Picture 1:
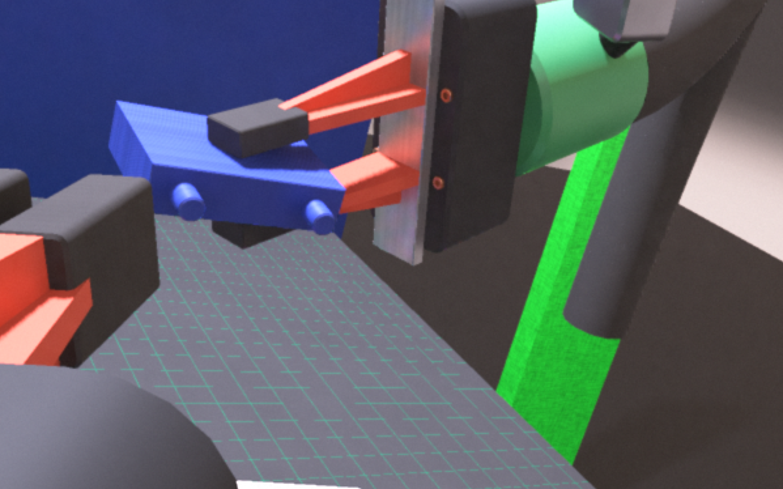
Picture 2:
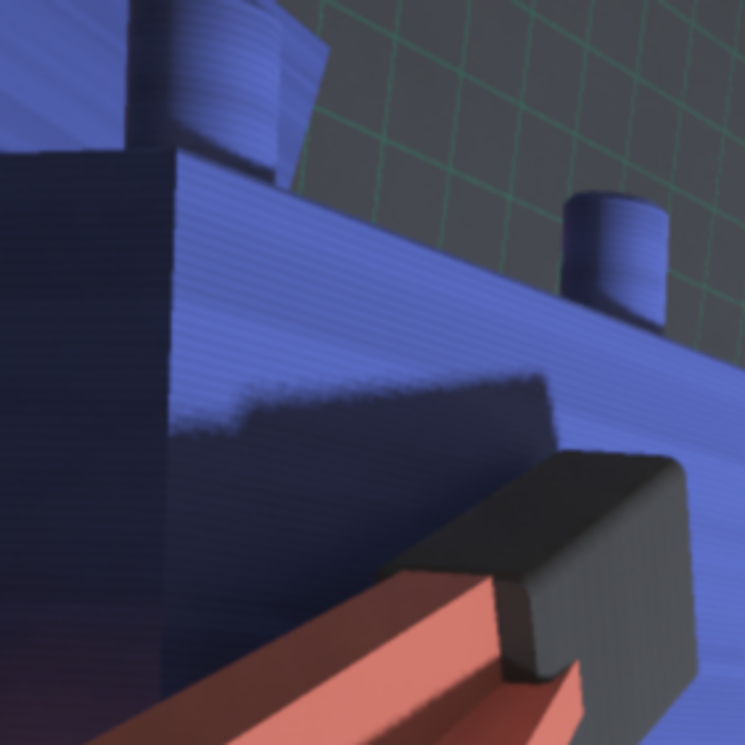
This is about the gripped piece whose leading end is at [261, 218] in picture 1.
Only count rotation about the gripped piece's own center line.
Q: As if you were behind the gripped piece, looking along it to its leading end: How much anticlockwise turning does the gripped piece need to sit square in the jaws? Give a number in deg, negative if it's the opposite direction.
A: -15
